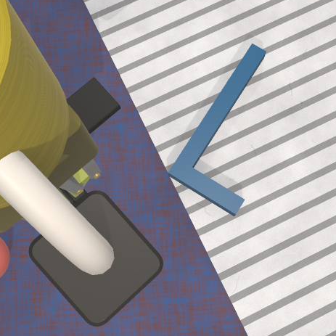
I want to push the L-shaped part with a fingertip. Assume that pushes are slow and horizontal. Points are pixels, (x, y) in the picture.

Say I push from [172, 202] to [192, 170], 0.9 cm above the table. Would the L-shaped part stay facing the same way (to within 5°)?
Yes.
